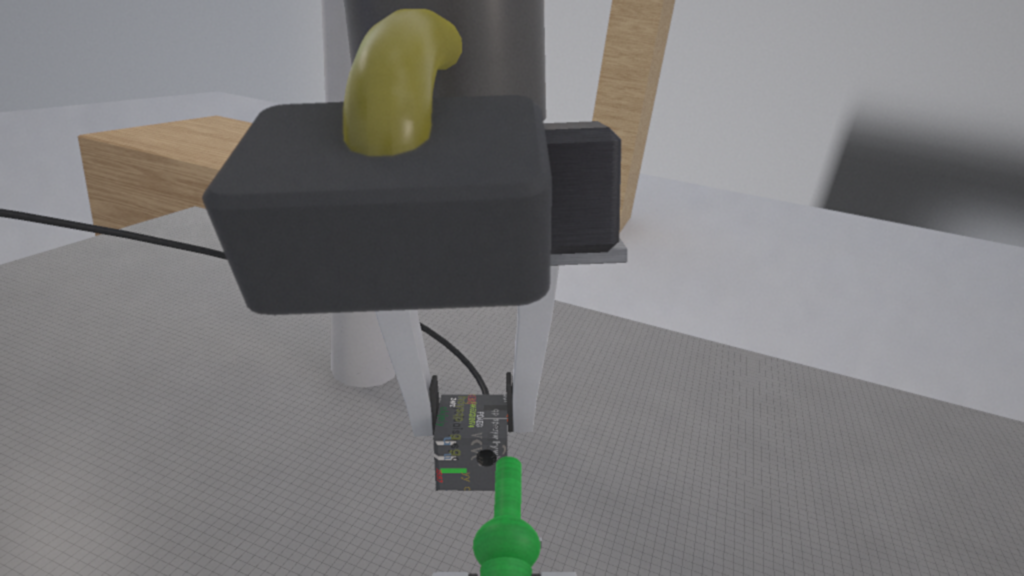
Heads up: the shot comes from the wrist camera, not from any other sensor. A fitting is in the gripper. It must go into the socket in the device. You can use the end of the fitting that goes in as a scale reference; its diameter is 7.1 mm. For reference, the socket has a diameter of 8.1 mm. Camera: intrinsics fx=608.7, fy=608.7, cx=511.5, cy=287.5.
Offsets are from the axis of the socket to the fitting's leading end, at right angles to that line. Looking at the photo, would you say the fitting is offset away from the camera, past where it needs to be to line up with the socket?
No
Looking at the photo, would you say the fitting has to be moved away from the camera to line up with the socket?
Yes
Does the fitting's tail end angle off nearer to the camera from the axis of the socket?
No
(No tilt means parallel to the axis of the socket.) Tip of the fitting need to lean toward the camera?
No
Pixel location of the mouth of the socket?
(486, 458)
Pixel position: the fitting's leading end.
(508, 463)
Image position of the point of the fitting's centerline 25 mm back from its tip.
(506, 549)
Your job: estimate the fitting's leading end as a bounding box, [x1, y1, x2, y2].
[496, 456, 521, 471]
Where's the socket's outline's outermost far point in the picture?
(486, 467)
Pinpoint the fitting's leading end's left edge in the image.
(496, 463)
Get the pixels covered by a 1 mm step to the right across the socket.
2.6
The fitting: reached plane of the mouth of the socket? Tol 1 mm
No
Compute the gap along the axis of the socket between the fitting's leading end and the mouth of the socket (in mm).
56.3 mm
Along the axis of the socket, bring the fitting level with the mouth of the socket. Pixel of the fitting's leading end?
(508, 366)
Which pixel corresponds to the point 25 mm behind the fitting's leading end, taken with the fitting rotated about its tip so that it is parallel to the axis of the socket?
(509, 529)
